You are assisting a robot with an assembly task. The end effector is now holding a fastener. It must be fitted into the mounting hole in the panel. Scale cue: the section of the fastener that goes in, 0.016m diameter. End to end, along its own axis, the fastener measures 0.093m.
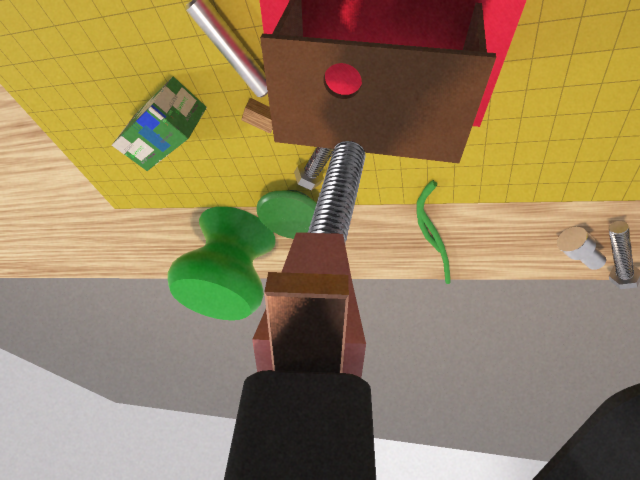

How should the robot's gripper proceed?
Move the fastener 11.1 mm to the left and 23.2 mm toward the viewer. Then push it straight in.
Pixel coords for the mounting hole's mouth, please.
[342, 81]
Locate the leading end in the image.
[349, 153]
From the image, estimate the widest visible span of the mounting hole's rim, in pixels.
39
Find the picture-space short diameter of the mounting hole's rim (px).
35
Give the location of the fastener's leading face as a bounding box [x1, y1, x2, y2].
[334, 140, 364, 164]
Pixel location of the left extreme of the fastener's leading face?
[334, 149]
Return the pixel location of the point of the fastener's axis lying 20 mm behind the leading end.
[341, 182]
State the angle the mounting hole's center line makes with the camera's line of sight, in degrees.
32
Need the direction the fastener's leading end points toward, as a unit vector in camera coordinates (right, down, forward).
[0.21, -0.78, 0.58]
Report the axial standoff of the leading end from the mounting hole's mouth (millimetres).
18.5
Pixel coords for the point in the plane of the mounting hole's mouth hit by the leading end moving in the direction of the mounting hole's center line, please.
[354, 128]
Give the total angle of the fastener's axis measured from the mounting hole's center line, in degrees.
2
